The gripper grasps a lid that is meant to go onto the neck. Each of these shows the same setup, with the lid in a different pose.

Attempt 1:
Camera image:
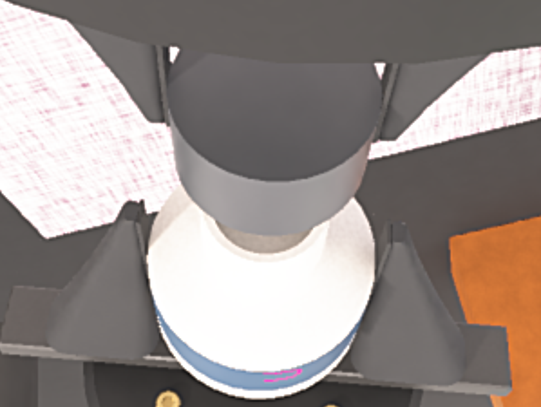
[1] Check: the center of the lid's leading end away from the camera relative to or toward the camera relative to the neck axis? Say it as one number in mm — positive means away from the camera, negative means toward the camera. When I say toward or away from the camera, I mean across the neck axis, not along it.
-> 0
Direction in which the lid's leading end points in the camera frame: [-0.02, 0.57, 0.82]

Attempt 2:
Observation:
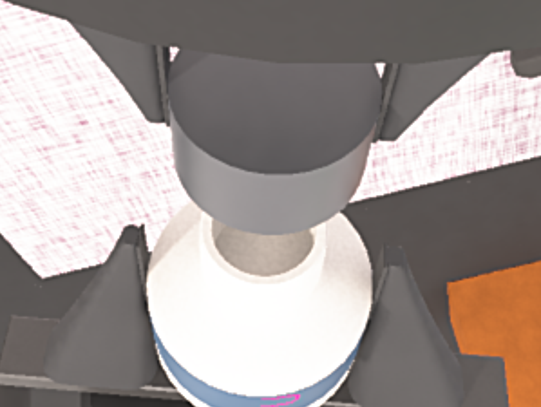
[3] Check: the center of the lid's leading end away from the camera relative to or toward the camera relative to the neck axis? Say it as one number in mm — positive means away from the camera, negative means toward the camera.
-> 1
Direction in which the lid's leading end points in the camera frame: [-0.03, 0.61, 0.79]

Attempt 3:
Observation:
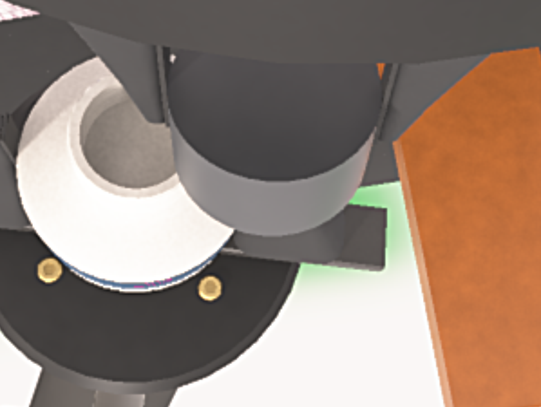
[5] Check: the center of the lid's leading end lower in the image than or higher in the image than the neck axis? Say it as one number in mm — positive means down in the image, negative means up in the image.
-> 4
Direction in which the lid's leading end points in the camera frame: [-0.02, 0.57, 0.82]

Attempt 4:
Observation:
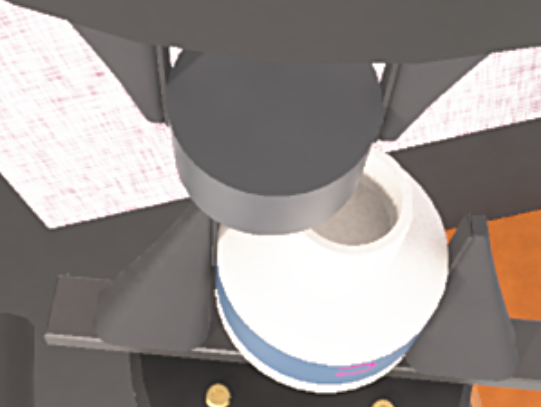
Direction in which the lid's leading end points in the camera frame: [-0.03, 0.47, 0.88]

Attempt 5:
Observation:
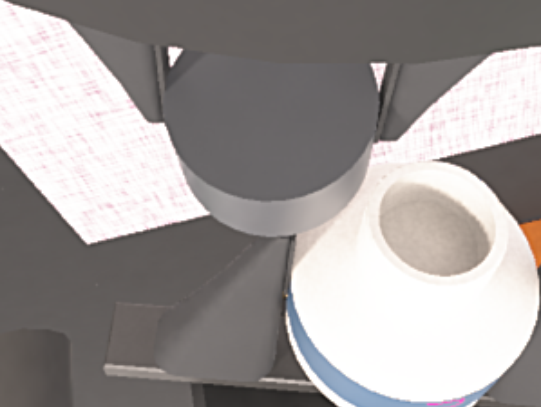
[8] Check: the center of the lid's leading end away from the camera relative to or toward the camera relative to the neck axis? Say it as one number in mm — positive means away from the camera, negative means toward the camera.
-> 1
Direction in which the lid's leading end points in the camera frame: [0.06, 0.44, 0.90]

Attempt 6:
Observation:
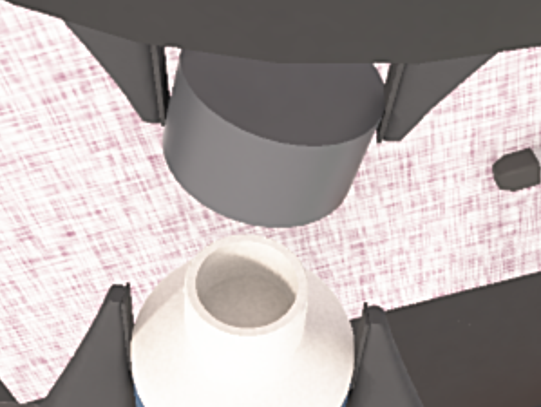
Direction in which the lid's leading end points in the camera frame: [-0.22, 0.75, 0.62]

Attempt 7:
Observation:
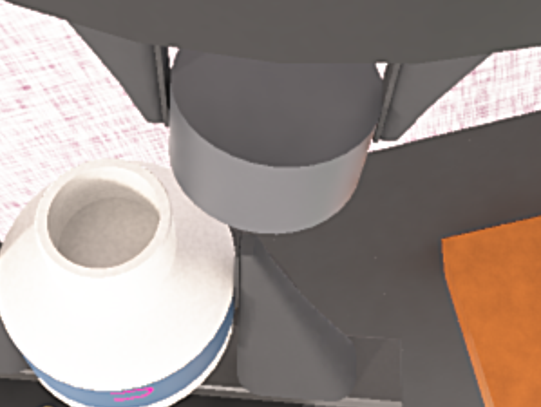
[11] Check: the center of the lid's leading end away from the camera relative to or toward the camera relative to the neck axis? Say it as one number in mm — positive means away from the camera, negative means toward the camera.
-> 1
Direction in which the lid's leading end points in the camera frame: [-0.10, 0.65, 0.75]

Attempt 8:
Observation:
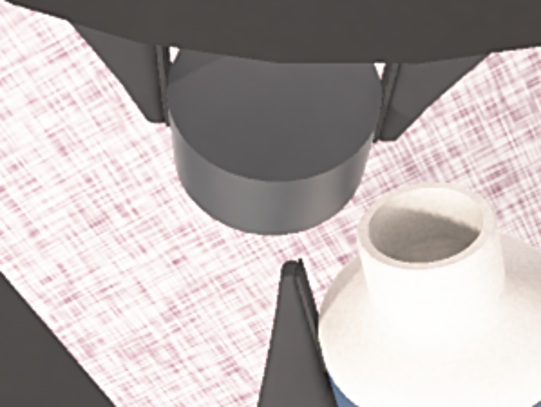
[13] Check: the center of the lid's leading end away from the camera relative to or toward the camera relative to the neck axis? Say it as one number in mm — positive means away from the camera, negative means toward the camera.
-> 2
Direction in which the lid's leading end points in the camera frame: [-0.02, 0.57, 0.82]
